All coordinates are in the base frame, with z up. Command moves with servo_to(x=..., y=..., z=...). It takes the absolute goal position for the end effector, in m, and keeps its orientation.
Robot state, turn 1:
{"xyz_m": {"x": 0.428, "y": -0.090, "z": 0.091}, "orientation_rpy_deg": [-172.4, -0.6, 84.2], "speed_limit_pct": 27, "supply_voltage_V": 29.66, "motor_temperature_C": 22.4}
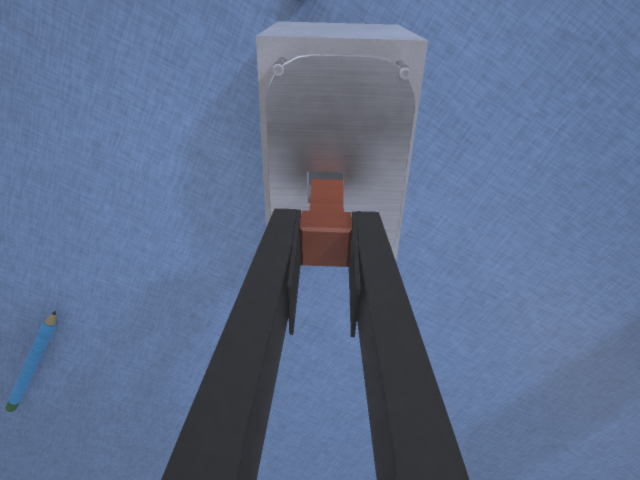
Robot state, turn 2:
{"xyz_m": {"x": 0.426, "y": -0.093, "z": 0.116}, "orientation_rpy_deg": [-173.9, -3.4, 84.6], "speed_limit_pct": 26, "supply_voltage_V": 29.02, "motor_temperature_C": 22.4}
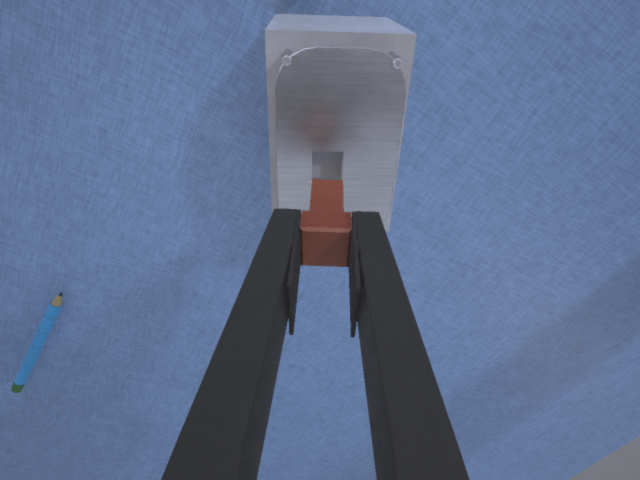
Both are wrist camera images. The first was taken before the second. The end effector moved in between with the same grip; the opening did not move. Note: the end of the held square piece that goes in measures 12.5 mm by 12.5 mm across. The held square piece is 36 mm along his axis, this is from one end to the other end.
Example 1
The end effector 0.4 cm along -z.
servo_to(x=0.426, y=-0.093, z=0.112)
